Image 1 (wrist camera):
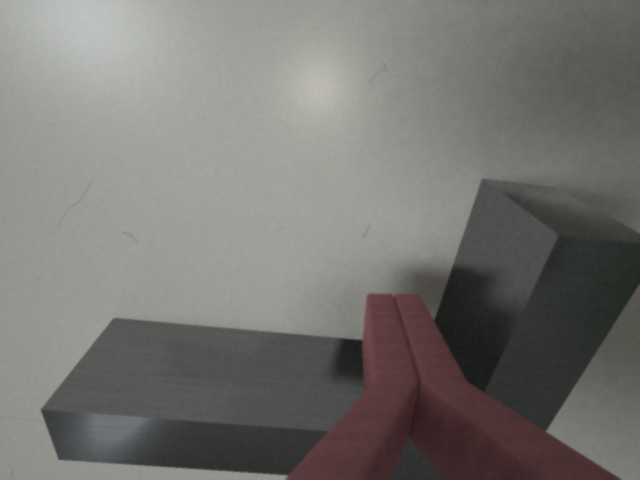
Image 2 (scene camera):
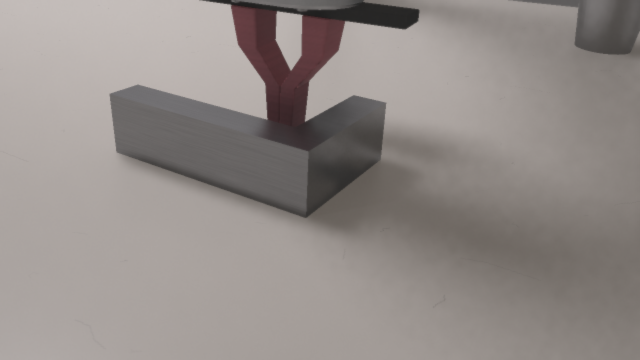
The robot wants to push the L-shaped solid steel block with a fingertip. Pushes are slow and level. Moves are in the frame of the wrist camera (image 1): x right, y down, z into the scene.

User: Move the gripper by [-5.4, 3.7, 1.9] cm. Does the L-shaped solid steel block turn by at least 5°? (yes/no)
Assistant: yes
